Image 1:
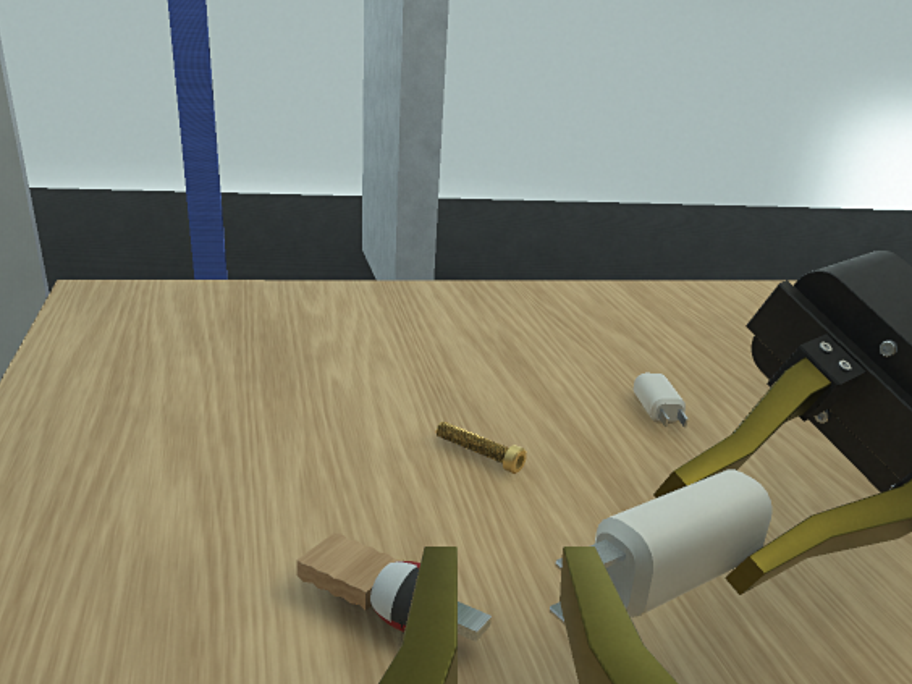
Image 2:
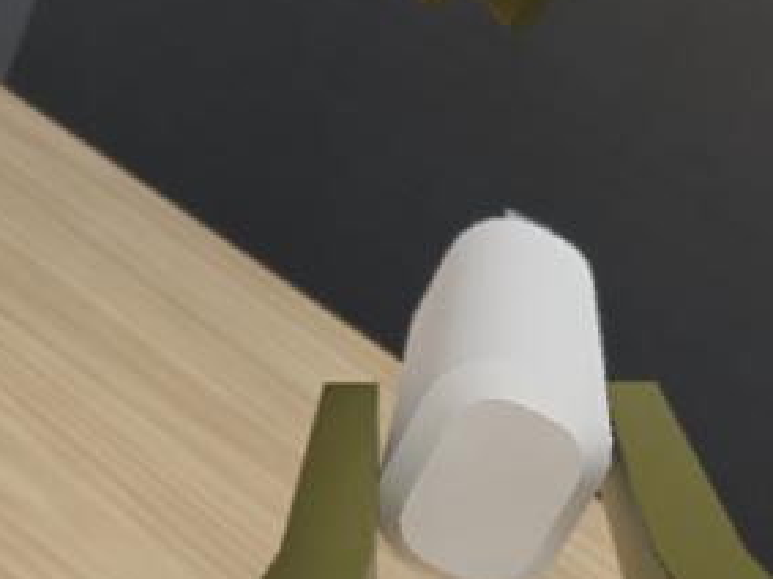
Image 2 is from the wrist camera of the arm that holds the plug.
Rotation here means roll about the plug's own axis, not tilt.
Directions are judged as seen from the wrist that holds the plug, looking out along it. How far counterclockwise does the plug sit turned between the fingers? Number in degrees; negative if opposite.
-25

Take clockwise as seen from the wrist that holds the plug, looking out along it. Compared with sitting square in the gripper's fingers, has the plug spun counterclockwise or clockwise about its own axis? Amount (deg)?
clockwise, 25 deg

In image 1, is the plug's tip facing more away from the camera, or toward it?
toward

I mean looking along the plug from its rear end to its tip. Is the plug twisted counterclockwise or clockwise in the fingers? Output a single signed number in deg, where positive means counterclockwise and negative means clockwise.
-25

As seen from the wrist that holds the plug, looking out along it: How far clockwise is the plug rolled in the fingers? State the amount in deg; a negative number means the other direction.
+25
